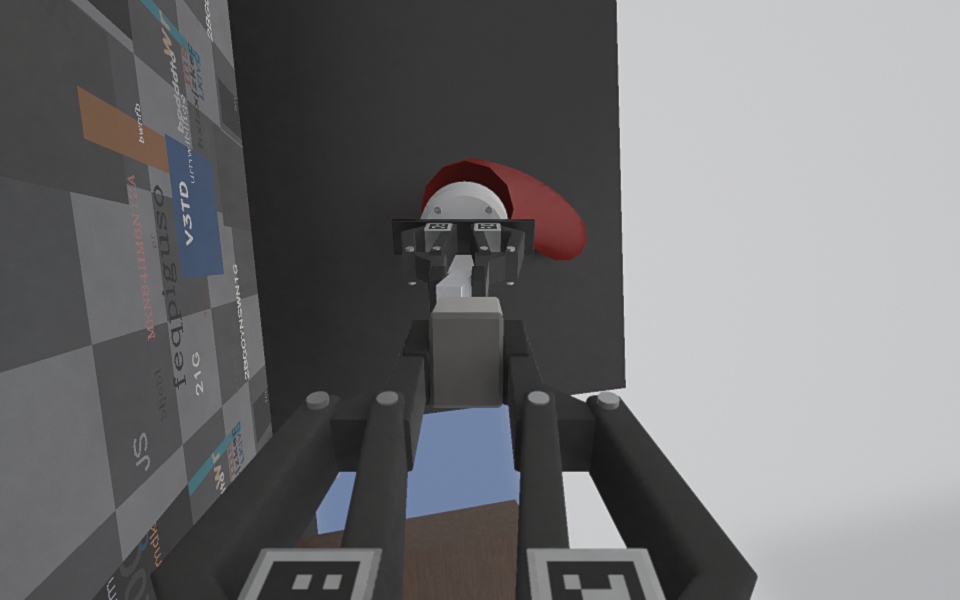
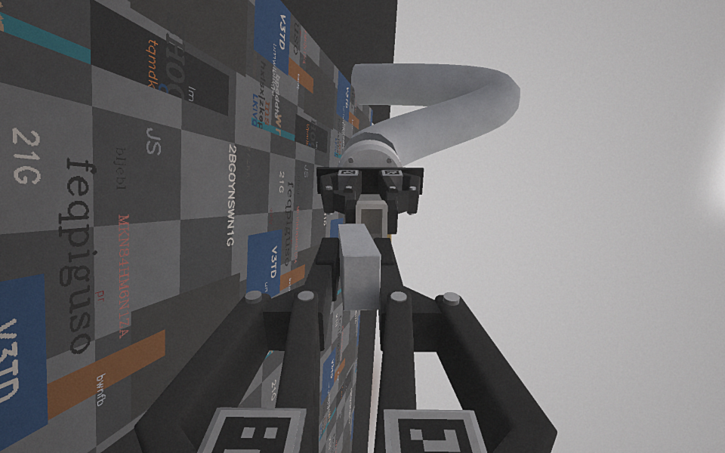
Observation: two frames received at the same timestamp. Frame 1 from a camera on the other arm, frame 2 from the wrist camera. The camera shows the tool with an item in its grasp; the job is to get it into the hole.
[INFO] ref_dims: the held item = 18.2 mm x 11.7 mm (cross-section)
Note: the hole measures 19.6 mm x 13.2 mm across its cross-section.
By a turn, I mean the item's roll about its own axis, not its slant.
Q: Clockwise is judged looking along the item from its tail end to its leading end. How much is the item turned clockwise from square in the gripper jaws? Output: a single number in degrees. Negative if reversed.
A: 0
